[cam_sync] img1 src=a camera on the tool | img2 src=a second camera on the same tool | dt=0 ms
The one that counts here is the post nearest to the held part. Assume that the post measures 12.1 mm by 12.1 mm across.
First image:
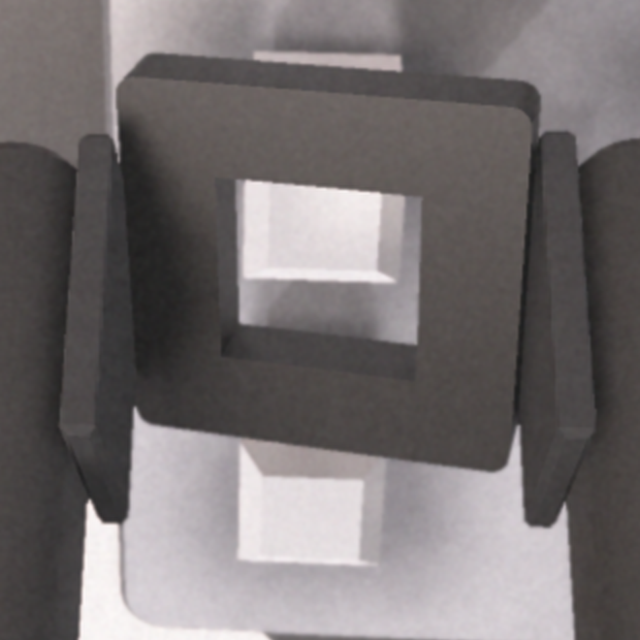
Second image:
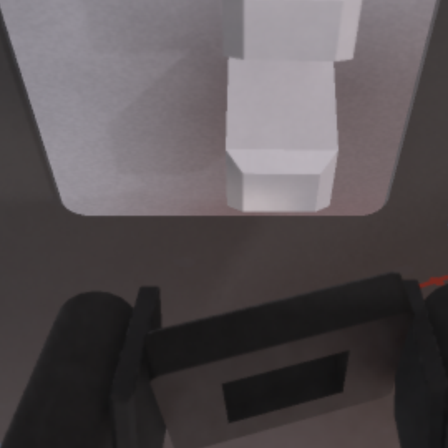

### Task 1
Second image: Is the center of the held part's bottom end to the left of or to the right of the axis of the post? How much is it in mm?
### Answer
left, 0.6 mm
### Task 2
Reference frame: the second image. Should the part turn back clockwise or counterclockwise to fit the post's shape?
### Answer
clockwise
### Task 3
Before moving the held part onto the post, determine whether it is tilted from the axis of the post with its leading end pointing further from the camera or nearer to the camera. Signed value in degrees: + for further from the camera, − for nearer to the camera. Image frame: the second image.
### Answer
0
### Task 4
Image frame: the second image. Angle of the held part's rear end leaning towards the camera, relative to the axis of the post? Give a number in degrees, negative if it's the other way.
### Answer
0
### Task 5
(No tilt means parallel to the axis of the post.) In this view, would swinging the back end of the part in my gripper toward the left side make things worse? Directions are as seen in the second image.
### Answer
No
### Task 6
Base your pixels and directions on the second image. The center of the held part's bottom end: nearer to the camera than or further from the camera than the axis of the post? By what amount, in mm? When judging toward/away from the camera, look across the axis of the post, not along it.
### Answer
further, 5.8 mm
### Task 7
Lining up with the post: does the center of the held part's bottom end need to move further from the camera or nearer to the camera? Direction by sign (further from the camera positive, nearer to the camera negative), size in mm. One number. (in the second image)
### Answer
-5.8
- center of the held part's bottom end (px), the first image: (333,248)
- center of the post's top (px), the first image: (324,221)
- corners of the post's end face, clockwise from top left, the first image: (270,169), (382,172), (376,271), (267,267)
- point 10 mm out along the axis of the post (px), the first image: (323,284)
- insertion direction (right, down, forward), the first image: [0.06, -0.50, 0.86]
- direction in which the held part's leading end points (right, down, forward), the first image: [0.29, -0.48, 0.83]
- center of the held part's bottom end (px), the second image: (276,347)
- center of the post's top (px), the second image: (280,193)
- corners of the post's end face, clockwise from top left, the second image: (243,173), (320,174), (315,211), (243,211)
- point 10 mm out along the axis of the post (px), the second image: (281,275)
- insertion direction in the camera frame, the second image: [-0.06, -0.81, 0.58]
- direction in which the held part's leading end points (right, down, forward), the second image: [-0.29, -0.79, 0.54]
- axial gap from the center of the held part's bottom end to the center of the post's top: 15.6 mm
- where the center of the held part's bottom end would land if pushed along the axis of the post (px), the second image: (275,218)
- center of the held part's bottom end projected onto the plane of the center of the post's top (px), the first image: (332,150)
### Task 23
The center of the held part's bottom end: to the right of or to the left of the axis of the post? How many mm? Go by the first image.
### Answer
right, 0.6 mm
